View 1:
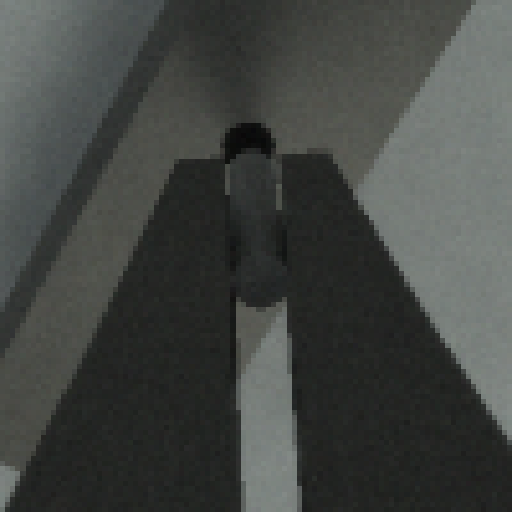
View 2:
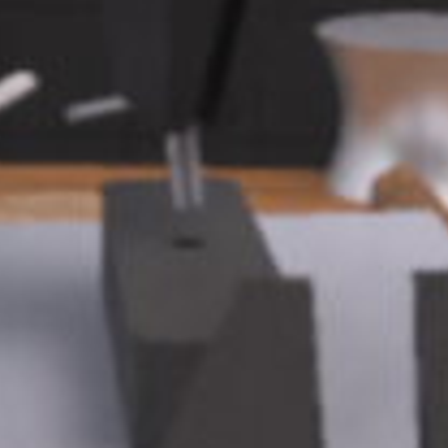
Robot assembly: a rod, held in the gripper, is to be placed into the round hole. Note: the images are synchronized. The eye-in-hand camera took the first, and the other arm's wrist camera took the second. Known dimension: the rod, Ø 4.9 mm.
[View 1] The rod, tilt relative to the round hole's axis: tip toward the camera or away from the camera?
away
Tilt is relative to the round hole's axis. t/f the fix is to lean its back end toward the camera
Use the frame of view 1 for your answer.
false
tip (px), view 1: (252, 172)
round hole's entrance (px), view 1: (248, 146)
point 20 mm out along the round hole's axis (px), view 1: (253, 235)
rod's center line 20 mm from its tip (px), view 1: (257, 236)
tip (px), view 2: (188, 205)
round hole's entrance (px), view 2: (187, 243)
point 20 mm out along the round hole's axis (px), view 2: (186, 125)
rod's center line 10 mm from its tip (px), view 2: (182, 145)
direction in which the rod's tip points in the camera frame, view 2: [0.08, 0.98, 0.16]
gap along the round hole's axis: 6.4 mm
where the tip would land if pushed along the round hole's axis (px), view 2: (189, 242)
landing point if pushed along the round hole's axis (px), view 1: (250, 146)
